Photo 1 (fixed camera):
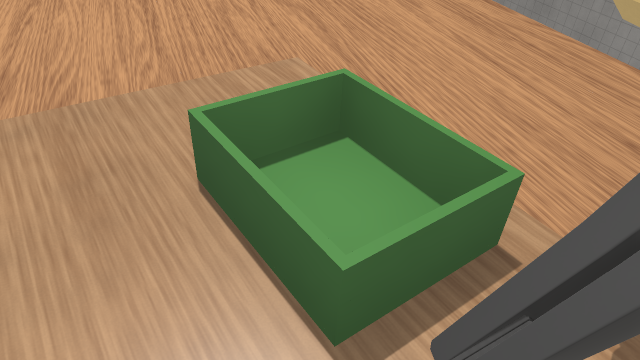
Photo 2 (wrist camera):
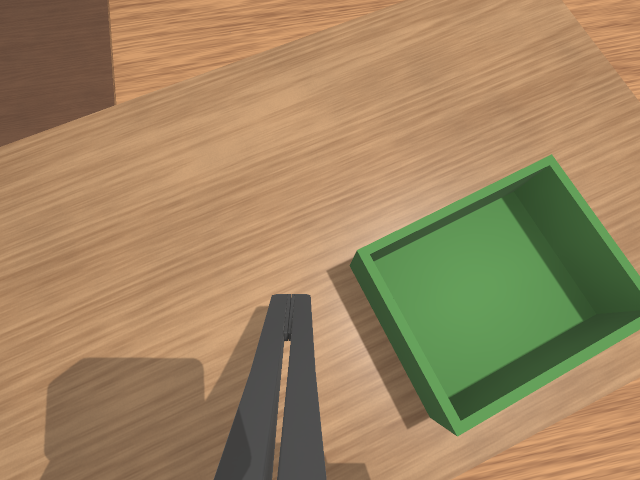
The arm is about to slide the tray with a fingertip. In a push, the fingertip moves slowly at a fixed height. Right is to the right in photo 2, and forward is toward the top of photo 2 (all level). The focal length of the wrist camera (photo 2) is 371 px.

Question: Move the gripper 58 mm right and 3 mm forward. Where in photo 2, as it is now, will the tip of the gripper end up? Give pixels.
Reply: [426, 289]

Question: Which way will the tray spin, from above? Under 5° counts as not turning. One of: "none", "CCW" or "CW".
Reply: none
